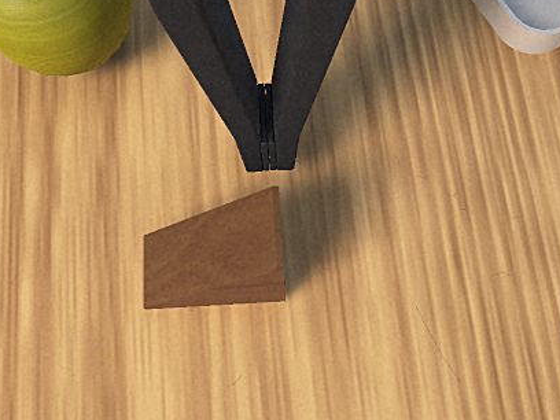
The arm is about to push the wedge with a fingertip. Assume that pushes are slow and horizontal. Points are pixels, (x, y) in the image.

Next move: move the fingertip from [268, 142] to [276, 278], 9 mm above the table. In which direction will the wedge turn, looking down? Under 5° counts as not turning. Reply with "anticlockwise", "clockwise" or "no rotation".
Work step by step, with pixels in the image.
In the image, it goes mostly down.
The center of mass is at [230, 256]. Projected to the push's height, it's at [231, 260].
The push's line passes right of the center of mass.
Pushing down, right of the center of mass, turns it clockwise.
Answer: clockwise
